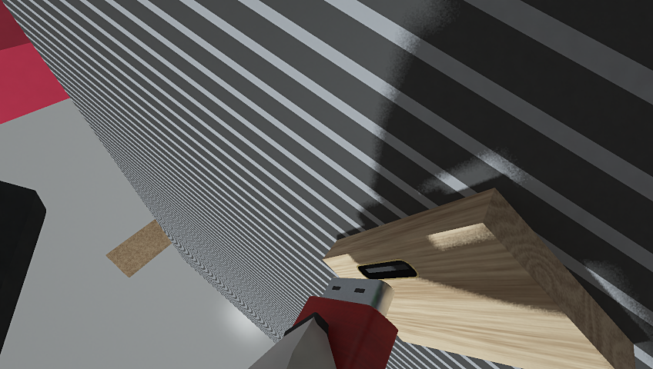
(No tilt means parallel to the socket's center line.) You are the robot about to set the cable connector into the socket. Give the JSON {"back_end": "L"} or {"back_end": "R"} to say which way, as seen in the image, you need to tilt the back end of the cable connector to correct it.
{"back_end": "L"}
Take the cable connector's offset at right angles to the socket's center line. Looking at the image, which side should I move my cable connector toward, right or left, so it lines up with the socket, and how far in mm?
Right, 4.4 mm
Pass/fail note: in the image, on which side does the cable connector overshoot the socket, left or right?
Left
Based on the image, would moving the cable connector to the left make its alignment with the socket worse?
Yes
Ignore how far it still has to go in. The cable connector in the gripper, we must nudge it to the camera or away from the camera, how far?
Away from the camera, 2.5 mm.
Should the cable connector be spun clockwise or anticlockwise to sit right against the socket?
anticlockwise
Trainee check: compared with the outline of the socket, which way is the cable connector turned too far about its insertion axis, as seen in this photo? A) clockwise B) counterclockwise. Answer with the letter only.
A
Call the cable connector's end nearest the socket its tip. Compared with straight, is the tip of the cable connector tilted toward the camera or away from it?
The tip is tilted 3° toward the camera.
